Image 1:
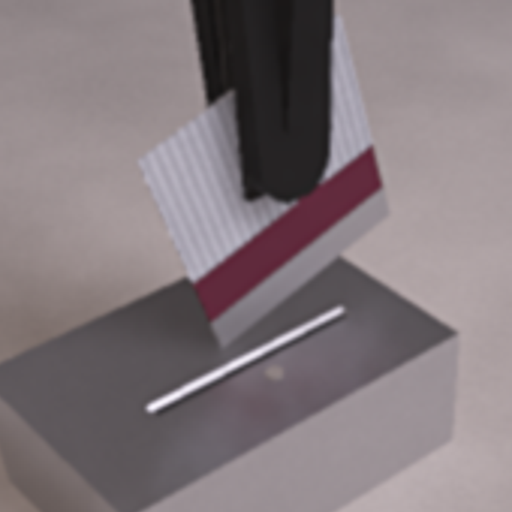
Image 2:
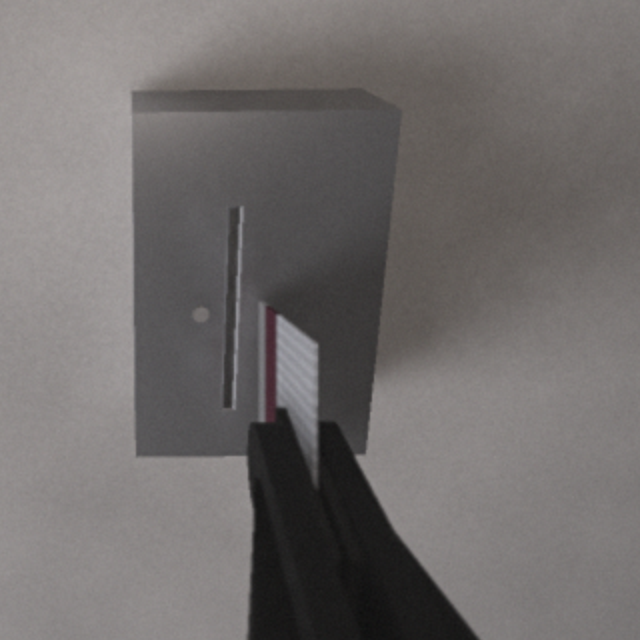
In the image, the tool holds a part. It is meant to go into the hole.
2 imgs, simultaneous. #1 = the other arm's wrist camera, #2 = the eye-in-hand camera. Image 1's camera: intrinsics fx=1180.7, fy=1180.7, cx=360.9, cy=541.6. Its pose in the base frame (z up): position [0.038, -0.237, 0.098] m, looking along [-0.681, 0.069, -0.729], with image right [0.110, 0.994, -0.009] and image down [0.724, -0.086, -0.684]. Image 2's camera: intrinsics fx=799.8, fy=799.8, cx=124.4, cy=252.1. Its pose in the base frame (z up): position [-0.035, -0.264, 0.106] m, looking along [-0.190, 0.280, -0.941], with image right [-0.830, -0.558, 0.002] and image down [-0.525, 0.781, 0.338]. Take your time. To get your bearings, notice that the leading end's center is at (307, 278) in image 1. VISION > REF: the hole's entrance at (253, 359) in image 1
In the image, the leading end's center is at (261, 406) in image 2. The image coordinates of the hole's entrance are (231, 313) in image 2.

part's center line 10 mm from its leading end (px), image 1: (283, 210)
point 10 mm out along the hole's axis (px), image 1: (246, 283)
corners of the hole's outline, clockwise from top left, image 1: (150, 408), (341, 309), (348, 314), (157, 413)
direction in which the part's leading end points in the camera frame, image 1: [0.21, 0.55, 0.81]
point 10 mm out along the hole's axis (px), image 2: (242, 350)
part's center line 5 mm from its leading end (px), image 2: (269, 418)
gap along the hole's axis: 4.0 mm
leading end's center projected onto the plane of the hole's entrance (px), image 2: (256, 390)
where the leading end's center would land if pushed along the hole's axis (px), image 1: (308, 307)

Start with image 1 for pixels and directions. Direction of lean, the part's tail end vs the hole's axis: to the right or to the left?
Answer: left

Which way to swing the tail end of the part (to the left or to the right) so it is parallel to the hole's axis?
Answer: right

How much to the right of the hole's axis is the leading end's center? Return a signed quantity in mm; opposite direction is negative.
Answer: 6.6

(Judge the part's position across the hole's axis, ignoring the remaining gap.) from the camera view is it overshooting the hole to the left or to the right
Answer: to the right

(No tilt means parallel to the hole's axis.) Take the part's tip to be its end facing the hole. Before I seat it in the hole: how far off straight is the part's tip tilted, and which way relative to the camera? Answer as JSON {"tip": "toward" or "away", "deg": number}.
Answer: {"tip": "away", "deg": 7.8}

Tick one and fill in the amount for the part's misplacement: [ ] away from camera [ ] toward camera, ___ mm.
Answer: Away from camera, 9.2 mm

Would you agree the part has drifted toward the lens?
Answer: No
